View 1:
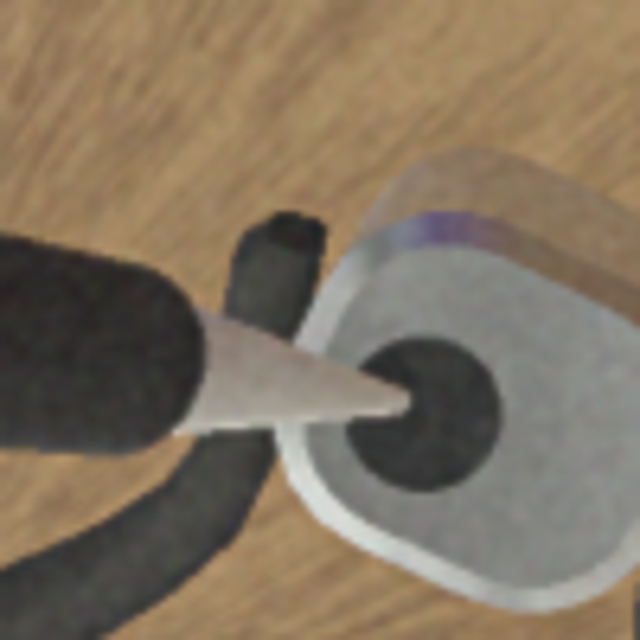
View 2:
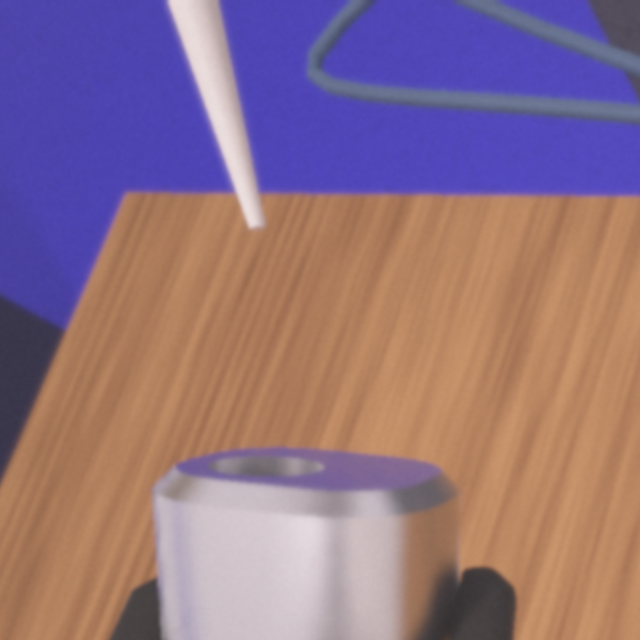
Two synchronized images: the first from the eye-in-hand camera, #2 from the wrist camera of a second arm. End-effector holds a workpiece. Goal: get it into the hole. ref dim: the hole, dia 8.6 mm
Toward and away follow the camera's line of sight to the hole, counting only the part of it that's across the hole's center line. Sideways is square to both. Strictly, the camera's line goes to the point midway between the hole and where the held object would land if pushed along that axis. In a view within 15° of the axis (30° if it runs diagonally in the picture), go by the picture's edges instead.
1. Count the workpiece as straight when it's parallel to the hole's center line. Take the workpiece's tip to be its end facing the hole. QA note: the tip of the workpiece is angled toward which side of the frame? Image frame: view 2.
Right
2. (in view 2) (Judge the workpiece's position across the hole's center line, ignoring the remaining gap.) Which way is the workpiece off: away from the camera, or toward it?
away
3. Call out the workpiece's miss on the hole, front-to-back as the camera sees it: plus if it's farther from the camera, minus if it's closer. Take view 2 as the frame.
+4 mm
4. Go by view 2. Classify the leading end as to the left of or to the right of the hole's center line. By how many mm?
0 mm
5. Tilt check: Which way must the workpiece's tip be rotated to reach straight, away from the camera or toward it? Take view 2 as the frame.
The tip must be rotated 13° away from the camera.
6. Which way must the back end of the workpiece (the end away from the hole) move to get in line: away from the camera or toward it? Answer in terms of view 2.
Toward it
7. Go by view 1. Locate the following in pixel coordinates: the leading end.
x=397, y=401
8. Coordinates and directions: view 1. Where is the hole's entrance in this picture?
x=423, y=414
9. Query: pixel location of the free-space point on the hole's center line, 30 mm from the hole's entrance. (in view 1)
x=387, y=534
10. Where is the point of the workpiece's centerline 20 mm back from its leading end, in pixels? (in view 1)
x=254, y=379
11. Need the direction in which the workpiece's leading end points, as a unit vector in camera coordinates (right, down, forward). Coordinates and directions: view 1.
[0.19, 0.17, 0.97]
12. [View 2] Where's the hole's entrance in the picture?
x=267, y=466
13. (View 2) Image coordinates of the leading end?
x=257, y=227
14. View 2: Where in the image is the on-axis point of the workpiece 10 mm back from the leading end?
x=220, y=96
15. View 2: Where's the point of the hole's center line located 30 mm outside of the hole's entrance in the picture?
x=252, y=54
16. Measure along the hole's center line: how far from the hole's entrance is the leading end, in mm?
18 mm
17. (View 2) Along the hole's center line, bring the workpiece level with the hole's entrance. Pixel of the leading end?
x=266, y=457
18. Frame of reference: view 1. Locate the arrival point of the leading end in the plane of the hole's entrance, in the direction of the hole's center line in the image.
x=418, y=341
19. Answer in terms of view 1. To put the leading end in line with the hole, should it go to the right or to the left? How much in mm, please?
0 mm
